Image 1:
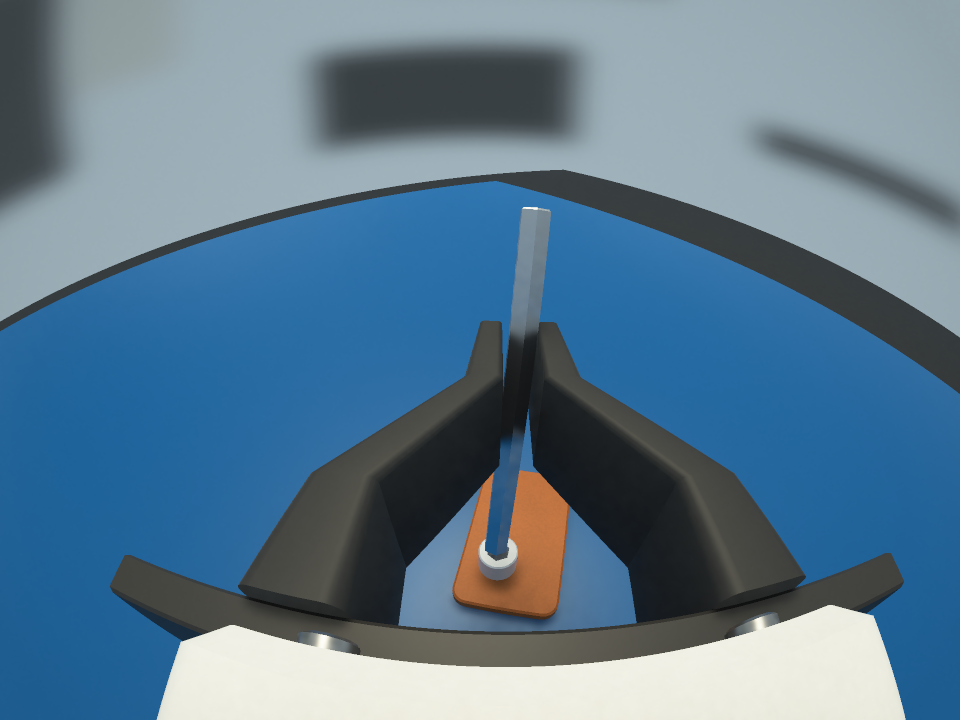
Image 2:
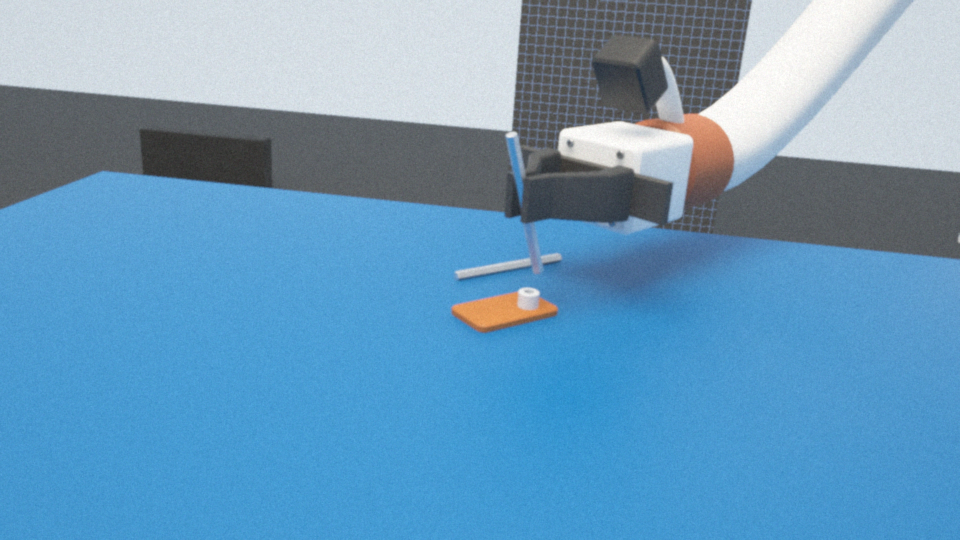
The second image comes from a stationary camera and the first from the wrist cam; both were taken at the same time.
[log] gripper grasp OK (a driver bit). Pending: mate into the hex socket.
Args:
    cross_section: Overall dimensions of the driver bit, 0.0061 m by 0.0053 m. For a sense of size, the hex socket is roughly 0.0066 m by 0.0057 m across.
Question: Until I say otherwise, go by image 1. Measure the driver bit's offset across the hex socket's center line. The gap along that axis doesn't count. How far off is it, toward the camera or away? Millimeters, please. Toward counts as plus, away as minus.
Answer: +4.9 mm
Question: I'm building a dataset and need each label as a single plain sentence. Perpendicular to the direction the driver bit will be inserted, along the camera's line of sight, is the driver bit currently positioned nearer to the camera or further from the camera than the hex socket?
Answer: It is positioned nearer to the camera.
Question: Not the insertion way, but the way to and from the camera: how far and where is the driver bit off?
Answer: 4.9 mm too close to the camera
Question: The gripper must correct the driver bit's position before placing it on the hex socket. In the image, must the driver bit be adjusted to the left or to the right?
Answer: To the right
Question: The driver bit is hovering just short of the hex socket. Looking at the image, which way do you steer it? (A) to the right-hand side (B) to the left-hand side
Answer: A
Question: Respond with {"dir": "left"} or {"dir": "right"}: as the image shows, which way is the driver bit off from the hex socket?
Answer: {"dir": "left"}
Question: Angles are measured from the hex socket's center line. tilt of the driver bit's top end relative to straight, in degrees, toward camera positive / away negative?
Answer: -18°
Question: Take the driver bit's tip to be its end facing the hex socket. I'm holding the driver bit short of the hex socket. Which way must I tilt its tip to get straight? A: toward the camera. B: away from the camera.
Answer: B
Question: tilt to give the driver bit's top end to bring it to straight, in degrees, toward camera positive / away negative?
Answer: +18°
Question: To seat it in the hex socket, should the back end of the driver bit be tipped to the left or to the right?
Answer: left
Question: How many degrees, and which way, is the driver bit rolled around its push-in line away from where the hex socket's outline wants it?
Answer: 11° counterclockwise.
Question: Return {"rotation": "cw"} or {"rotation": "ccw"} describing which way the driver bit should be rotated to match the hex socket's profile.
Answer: {"rotation": "cw"}
